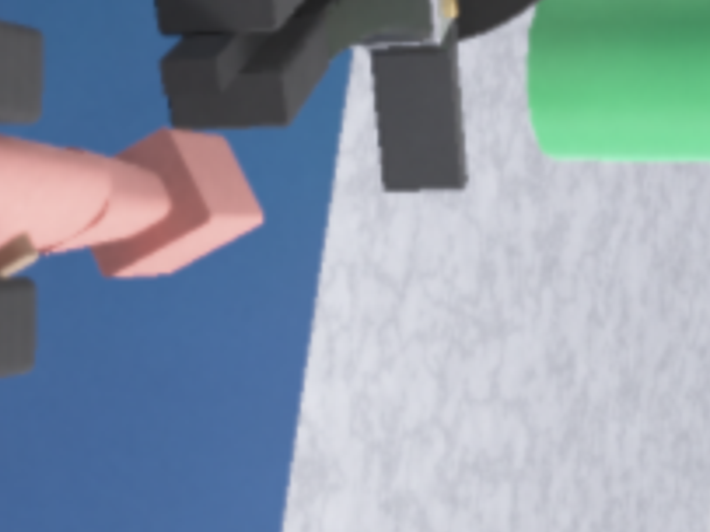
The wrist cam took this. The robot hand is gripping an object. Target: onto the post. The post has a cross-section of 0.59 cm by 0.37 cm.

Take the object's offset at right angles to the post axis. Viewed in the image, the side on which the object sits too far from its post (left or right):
Right
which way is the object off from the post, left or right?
right
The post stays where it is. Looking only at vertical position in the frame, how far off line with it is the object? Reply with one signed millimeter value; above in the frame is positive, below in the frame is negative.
-10.7 mm
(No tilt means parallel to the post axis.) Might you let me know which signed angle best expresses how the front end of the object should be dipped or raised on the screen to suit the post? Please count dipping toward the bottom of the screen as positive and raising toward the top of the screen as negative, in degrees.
-21°
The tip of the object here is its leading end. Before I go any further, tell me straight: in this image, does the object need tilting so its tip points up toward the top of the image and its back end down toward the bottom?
Yes
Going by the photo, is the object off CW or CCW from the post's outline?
It's off 27° CCW.
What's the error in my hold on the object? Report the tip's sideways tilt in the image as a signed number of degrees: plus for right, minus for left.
7°
